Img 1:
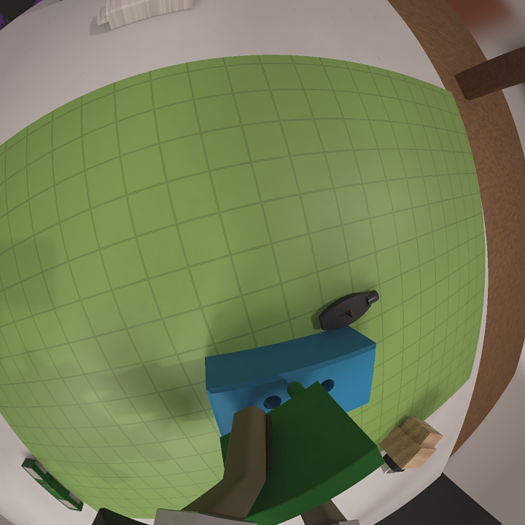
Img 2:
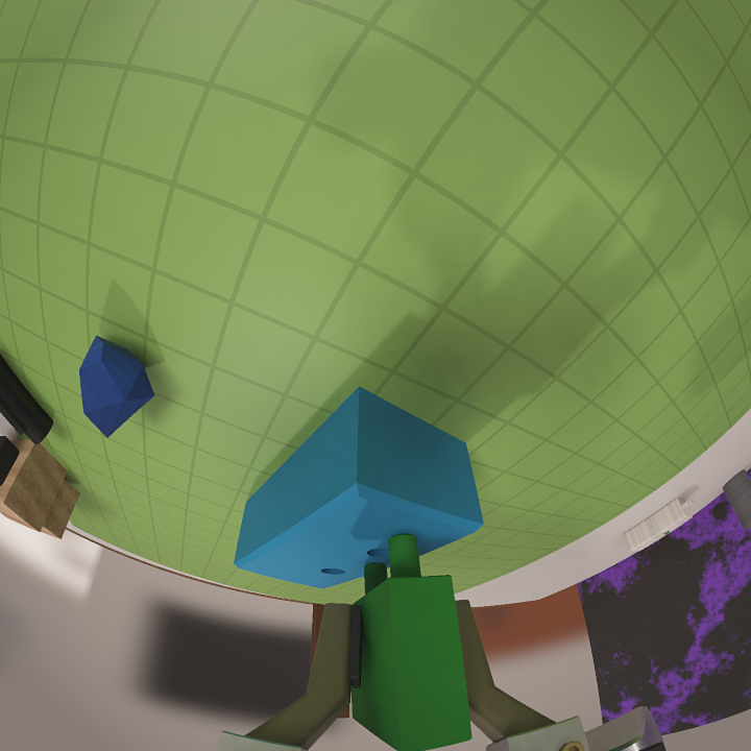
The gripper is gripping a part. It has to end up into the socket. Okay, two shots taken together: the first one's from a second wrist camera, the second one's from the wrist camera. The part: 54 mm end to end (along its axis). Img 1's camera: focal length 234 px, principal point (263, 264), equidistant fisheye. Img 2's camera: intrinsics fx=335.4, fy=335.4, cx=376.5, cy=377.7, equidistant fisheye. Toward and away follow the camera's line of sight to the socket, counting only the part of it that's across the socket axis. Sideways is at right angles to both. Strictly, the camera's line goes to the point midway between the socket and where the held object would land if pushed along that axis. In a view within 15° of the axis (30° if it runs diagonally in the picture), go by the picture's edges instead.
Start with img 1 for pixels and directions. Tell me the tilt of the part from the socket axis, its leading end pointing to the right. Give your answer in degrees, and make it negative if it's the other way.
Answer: -1

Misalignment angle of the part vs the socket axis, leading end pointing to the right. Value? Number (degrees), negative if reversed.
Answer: -1

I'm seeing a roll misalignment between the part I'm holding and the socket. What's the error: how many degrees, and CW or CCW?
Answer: 23° CCW

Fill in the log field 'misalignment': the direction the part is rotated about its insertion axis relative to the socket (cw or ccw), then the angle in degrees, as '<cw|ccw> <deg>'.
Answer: ccw 23

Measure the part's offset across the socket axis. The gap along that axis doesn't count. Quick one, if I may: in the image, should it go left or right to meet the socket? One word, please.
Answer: right

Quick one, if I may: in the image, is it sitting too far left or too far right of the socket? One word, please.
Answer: left

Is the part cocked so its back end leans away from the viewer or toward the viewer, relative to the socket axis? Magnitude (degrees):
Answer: 3° toward

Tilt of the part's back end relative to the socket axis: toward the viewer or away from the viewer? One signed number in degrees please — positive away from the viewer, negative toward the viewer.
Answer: -3

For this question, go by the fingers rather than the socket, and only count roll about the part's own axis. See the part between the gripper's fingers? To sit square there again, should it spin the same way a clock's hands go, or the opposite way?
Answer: It should spin the opposite way to a clock's hands, by 15°.

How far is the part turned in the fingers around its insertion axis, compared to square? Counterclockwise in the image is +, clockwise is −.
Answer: -15°
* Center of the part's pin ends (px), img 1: (268, 403)
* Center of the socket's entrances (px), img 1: (300, 394)
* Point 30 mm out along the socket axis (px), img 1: (328, 436)
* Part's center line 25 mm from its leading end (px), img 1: (285, 439)
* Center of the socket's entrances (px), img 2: (355, 563)
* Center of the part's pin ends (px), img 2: (387, 553)
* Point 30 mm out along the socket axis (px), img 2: (354, 650)
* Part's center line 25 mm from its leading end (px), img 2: (393, 634)
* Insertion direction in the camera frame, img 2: [-0.02, -0.66, 0.75]
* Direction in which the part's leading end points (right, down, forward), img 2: [-0.05, -0.68, 0.73]
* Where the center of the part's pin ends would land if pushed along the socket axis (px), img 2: (387, 551)
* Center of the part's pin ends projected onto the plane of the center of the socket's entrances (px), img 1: (268, 402)

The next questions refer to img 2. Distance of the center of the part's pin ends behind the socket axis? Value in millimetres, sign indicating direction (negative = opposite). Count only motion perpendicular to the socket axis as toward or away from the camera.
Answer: -12.6

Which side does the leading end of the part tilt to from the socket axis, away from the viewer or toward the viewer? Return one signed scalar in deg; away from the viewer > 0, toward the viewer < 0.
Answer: -2

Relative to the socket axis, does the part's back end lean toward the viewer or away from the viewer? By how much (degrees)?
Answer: 2° away
